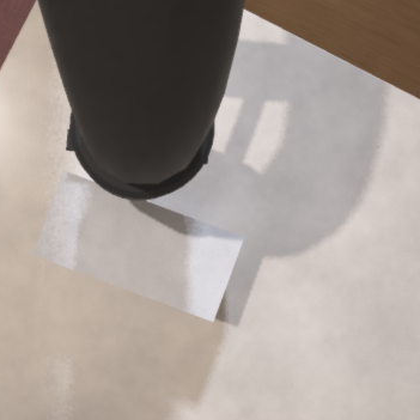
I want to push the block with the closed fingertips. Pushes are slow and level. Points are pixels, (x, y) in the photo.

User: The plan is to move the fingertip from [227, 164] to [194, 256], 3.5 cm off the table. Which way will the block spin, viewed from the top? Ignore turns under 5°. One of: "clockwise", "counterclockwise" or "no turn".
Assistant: clockwise
